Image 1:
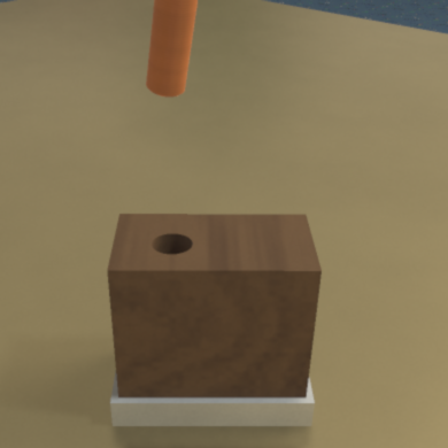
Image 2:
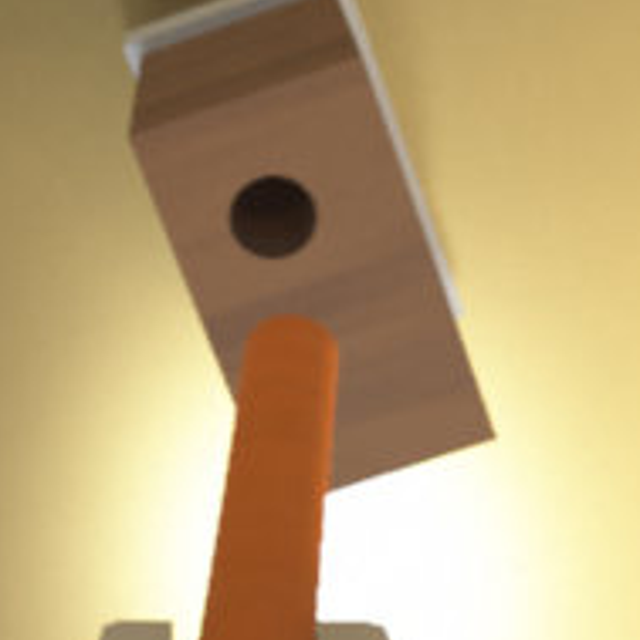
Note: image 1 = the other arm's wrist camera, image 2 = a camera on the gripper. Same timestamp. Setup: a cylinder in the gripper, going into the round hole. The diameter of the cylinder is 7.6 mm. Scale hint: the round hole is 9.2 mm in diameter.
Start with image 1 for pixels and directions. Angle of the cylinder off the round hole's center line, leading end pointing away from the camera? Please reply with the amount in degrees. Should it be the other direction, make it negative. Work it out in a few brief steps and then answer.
If it were straight, the cylinder would be seen about 73° from end-on
It's seen about 62° from end-on
Its rear end leans 73 - 62 = 11° toward the camera, so its leading end points away from the camera
So: 11
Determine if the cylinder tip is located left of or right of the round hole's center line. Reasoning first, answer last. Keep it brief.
Leading end at [165, 87], round hole at [172, 243]
Gap along the axis ≈ 34.9 mm
Pushed straight in, it lands at [169, 243]
Its miss has a component of 2.8 px left
Scale that way ≈ 4.5 px/mm
Offset = 2.8 / 4.5 = 0.6 mm
So: left
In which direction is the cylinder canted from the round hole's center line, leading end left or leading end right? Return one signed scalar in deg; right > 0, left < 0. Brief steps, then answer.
Leading end at [165, 87]
10 mm back along its center line: [171, 38]
If it were straight, that would be at [163, 34]
The difference has a component of 7.3 px right
At about 5.42 px/mm, that's 7.3 / 5.42 = 1.3 mm
Its rear end leans asin(1.3 / 10) = 7° that way, so its leading end points left
So: -7
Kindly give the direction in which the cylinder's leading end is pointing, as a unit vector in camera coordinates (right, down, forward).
[-0.16, 0.72, 0.68]
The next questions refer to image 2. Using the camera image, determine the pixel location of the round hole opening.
[273, 217]
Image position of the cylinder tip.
[291, 350]
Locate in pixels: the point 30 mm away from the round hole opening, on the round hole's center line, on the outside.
[288, 334]
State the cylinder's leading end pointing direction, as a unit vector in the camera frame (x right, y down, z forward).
[0.12, -0.41, 0.90]
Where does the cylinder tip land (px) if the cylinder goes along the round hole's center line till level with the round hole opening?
[273, 211]
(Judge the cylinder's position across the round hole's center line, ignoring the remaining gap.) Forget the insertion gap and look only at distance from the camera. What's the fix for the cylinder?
Move it away from the camera.
